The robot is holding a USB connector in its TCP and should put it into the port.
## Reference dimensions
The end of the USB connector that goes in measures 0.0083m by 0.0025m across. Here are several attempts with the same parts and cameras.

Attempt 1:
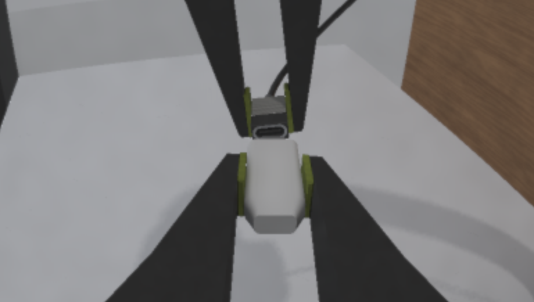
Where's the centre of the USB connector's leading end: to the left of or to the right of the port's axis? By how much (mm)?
right, 0.6 mm

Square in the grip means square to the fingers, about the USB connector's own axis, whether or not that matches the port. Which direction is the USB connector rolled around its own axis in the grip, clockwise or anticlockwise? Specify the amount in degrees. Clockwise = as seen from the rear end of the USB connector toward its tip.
anticlockwise, 1.9°

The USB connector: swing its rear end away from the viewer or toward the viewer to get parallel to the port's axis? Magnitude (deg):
0.0°

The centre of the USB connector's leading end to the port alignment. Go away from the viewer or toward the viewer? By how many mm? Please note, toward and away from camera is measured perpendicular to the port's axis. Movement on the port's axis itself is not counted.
toward, 1.4 mm

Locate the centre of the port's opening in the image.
(269, 132)

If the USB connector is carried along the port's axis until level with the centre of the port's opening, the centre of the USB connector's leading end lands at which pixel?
(272, 136)

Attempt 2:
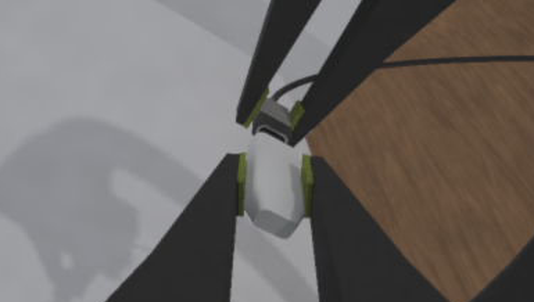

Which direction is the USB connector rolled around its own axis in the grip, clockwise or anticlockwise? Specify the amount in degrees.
clockwise, 28.2°

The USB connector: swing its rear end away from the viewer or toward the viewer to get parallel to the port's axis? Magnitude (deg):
0.0°

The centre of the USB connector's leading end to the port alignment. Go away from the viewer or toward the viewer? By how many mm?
toward, 0.2 mm

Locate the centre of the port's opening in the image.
(272, 136)

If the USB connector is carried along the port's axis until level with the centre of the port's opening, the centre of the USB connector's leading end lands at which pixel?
(272, 136)
